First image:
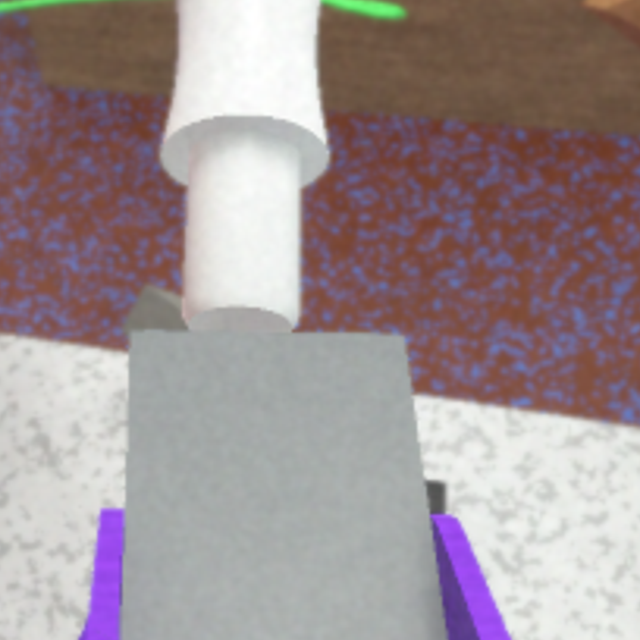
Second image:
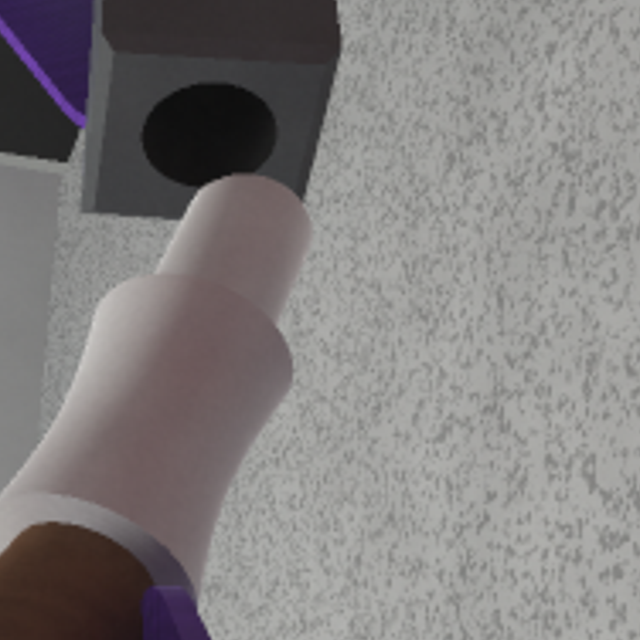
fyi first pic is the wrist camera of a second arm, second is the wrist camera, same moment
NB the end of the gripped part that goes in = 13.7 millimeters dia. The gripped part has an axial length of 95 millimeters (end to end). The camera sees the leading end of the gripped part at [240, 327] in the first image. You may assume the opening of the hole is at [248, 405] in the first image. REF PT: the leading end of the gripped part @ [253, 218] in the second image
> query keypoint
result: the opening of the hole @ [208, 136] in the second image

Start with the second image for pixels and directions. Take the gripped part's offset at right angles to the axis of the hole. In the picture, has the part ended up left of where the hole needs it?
No
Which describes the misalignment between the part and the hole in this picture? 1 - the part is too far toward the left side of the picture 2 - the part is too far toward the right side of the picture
2
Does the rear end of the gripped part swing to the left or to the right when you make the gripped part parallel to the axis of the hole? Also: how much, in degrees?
right, 18°
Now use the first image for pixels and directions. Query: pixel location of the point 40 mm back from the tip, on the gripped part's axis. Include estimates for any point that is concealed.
[247, 41]
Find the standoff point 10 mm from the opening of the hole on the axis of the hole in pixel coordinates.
[245, 334]
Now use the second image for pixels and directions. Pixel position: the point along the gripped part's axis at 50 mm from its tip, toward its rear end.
[96, 547]
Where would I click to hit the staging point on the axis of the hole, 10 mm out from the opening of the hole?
[210, 188]
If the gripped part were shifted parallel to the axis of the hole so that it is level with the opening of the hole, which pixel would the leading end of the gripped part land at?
[248, 138]
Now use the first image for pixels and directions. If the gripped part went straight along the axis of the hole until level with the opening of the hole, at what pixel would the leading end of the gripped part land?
[244, 431]
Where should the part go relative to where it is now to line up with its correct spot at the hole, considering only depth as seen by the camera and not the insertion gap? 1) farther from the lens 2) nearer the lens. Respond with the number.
2
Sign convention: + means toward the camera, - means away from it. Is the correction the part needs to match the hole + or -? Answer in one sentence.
The correction is +.
